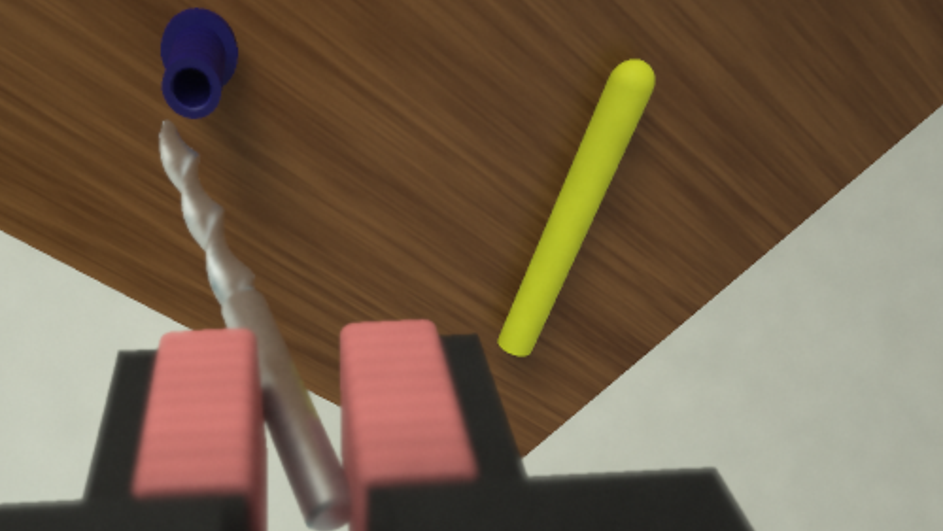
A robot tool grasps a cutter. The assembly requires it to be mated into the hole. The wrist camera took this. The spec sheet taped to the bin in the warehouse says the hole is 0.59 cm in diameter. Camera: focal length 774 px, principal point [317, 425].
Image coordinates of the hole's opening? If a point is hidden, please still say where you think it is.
[191, 89]
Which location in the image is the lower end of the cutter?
[171, 136]
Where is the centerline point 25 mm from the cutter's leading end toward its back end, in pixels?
[216, 242]
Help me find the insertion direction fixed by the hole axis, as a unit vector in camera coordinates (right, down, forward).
[-0.05, -0.66, 0.75]
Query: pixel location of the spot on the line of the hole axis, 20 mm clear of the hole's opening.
[180, 138]
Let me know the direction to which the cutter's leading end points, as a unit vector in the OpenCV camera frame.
[-0.33, -0.74, 0.58]
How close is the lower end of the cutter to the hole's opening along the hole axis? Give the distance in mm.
15.4 mm
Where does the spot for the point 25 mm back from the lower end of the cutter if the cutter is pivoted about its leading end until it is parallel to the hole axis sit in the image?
[151, 218]
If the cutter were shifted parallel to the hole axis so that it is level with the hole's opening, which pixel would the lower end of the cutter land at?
[180, 98]
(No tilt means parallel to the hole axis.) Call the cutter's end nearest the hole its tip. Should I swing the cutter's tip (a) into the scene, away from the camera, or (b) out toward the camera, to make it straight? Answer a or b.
a
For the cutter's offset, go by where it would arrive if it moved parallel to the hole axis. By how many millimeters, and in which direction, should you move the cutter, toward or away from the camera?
1.9 mm toward the camera
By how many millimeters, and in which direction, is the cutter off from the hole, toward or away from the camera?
1.9 mm away from the camera
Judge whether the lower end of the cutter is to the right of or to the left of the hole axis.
Left
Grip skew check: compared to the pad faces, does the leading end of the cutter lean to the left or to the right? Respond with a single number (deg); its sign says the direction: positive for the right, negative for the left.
-17
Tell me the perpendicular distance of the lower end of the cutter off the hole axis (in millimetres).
2.3
